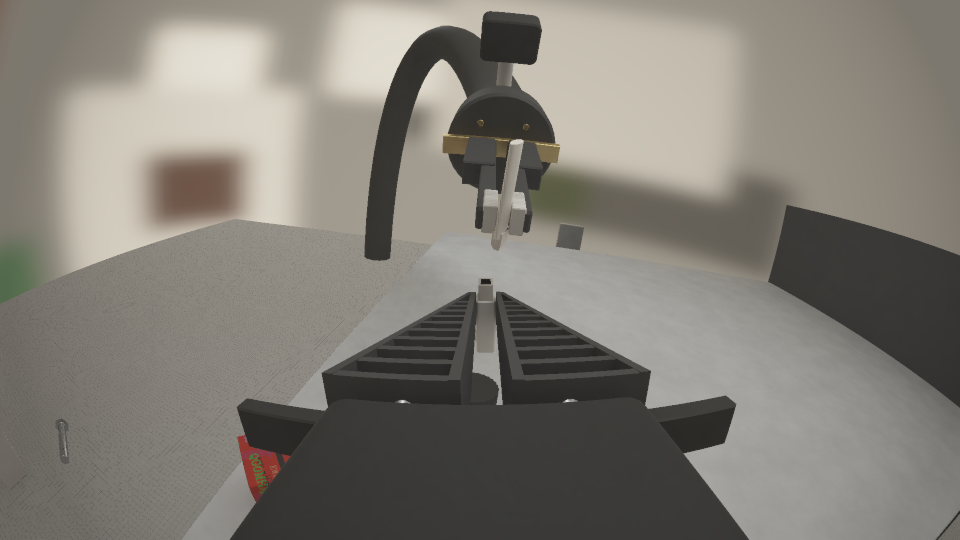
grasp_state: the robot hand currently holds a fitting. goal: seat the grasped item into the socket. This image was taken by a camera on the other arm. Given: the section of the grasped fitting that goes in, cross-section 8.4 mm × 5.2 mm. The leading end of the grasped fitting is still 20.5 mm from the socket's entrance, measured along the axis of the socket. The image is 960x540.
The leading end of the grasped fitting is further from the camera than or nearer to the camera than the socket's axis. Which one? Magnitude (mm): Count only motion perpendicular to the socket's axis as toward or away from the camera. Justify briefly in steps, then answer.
Leading end at (497, 248), socket at (485, 281)
Gap along the axis ≈ 20.5 mm
Pushed straight in, it lands at (497, 285)
Its miss has a component of 4.3 px nearer to the camera
Scale that way ≈ 0.66 px/mm
Offset = 4.3 / 0.66 = 6.5 mm
Answer: 6.5 mm nearer
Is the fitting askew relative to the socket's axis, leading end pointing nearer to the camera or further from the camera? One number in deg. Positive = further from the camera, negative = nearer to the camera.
17
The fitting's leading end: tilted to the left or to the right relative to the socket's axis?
left
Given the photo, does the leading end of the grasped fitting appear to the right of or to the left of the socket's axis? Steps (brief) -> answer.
Leading end at (497, 248), socket at (485, 281)
Gap along the axis ≈ 20.5 mm
Pushed straight in, it lands at (497, 285)
Its miss has a component of 11.7 px to the right
Scale that way ≈ 1.87 px/mm
Offset = 11.7 / 1.87 = 6.3 mm
Answer: right
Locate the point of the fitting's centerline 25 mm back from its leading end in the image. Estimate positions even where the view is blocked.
(505, 204)
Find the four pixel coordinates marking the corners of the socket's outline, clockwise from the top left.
(480, 278), (490, 278), (490, 284), (480, 284)
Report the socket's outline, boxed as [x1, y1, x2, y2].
[480, 278, 490, 284]
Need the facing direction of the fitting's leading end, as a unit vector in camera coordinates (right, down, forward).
[-0.14, 0.81, 0.57]
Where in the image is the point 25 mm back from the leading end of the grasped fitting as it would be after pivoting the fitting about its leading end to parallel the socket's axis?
(498, 199)
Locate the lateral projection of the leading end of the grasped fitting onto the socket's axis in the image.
(485, 245)
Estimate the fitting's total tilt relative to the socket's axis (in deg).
19
